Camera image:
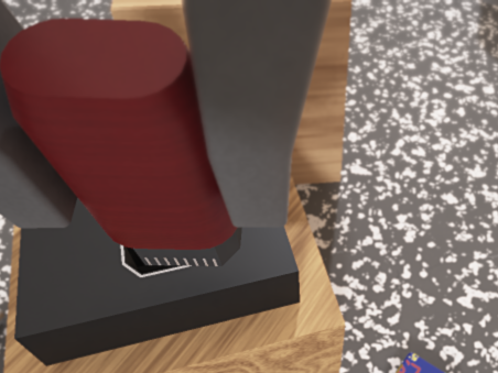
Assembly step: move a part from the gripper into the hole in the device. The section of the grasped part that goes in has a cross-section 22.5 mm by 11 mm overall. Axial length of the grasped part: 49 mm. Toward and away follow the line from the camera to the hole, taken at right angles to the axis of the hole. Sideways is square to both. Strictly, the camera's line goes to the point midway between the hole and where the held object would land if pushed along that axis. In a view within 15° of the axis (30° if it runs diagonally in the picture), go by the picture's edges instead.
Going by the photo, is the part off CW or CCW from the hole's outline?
It's off 17° CW.
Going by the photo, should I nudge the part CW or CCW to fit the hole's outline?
Nudge it 17° CCW.
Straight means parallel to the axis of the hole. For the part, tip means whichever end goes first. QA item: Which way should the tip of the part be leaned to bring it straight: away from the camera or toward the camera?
The tip should be leaned 9° toward the camera.
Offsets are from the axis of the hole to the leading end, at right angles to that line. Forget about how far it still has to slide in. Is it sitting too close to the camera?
Yes
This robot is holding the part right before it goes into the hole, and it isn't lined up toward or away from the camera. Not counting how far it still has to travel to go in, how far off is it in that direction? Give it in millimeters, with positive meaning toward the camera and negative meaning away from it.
+12 mm
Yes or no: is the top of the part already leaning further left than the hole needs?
yes
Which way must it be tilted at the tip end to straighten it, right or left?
left
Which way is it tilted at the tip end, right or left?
right
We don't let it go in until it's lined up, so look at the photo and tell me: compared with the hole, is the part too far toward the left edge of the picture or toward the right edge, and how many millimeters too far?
Toward the right edge, 4 mm
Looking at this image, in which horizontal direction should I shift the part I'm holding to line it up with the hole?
To the left.
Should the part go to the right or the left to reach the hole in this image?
The left
